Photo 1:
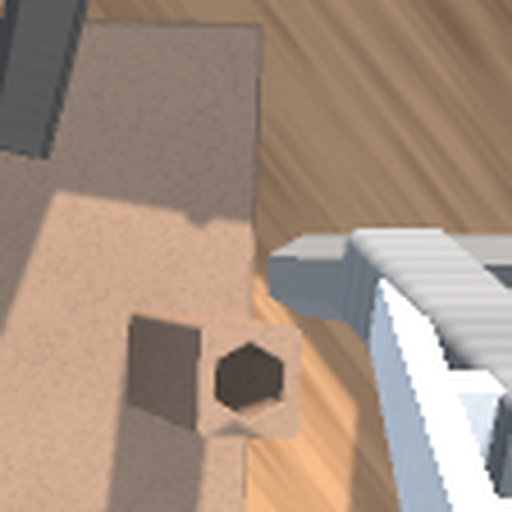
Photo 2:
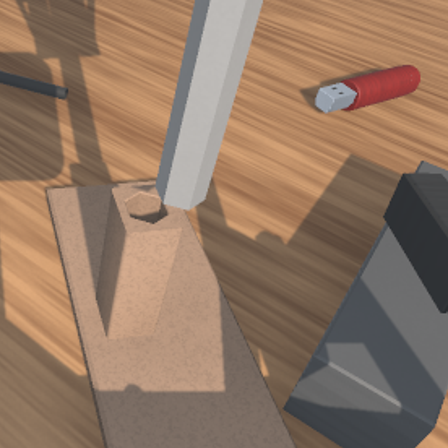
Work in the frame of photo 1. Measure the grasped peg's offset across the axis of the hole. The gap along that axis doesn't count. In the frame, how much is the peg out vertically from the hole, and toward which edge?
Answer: 13.5 mm, toward the top edge
